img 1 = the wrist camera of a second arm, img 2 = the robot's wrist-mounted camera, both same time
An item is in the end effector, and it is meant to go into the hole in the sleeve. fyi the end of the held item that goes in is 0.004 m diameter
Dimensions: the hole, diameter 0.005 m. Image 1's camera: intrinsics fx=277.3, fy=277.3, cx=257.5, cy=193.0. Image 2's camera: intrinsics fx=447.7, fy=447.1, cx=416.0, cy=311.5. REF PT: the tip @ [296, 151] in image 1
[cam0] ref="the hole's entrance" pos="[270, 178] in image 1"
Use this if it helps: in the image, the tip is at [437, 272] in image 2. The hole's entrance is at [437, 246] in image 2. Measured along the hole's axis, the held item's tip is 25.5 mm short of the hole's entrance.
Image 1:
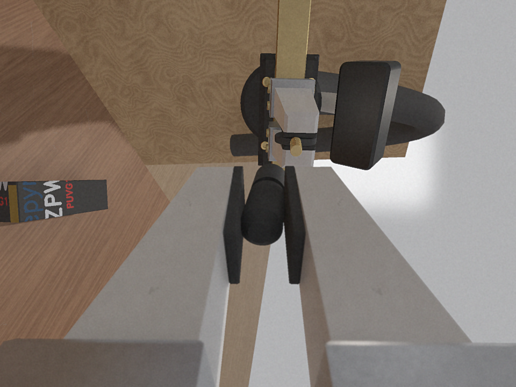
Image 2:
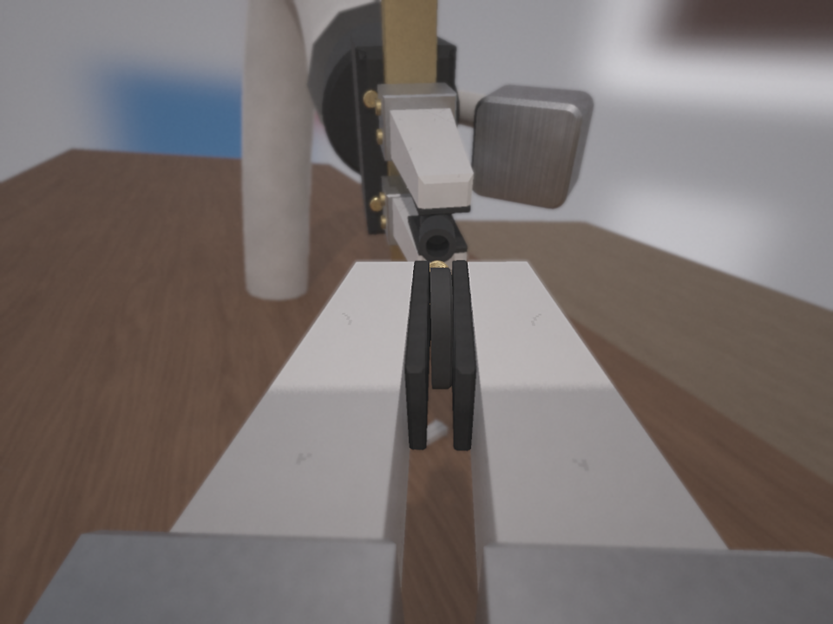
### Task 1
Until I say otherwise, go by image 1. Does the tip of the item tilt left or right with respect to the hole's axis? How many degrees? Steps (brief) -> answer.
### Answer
Tip at [296, 151]
10 mm back along its center line: [295, 142]
If it were straight, that would be at [296, 142]
The difference has a component of 0.5 px left
At about 2.81 px/mm, that's 0.5 / 2.81 = 0.2 mm
Its rear end leans asin(0.2 / 10) = 1° that way, so its tip points right
Final answer: 1° right

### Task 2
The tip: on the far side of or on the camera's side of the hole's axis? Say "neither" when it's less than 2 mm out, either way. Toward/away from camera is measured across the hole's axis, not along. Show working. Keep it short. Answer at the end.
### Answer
Image 1: tip at [296, 151], hole at [270, 178]
Image 2: tip at [437, 272], hole at [437, 246]
Let g be the gap along the axis, d the offset away from image 1's camera, and s the offset to the right in image 1
s ≈ 6.2 mm
In image 1 it looks 10.4 mm out along the axis: 0.39 g - 0.91 d + 0.11 s = 10.4
In image 2 it looks -0.2 mm across the axis (right is positive): -1.0 d + 0.01 s = -0.2
Solving: g = 25.5 mm, d = 0.3 mm
Final answer: neither
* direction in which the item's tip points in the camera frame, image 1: [-0.10, 0.44, -0.89]
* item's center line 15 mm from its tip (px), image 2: [440, 326]
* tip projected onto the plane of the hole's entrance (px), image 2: [435, 217]
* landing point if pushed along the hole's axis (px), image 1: [296, 182]
